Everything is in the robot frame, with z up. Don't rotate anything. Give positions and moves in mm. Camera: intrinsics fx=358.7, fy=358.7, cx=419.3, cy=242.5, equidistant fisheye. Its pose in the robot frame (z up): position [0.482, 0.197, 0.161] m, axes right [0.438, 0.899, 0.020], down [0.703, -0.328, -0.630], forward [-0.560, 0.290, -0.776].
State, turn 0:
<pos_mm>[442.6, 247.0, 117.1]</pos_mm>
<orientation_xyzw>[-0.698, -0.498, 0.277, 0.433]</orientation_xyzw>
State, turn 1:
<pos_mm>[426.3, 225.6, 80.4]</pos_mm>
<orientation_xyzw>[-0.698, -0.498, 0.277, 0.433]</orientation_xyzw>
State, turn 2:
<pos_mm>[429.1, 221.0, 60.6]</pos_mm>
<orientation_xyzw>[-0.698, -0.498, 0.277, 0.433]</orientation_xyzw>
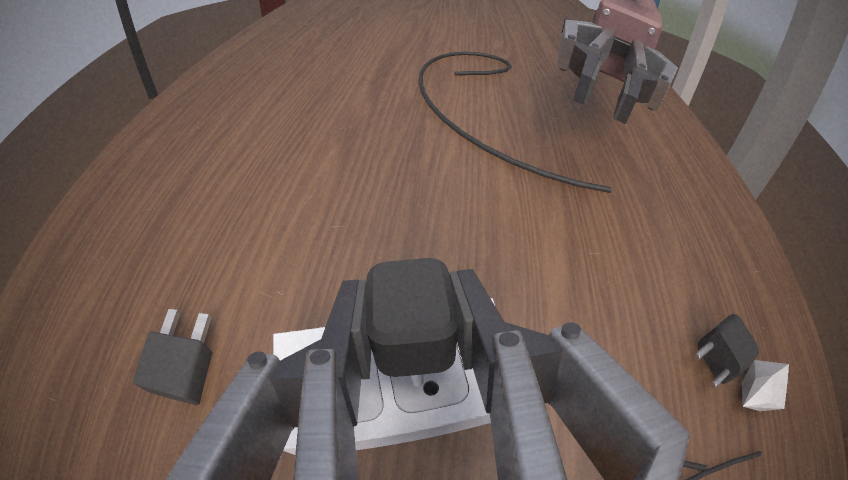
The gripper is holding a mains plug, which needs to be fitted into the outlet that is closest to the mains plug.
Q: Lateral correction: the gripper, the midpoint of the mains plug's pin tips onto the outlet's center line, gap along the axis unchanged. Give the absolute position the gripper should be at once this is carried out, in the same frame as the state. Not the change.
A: [431.5, 224.2, 60.6]
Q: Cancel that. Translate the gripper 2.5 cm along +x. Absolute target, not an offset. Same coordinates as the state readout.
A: [454.1, 221.0, 60.6]
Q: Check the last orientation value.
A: [-0.698, -0.498, 0.277, 0.433]
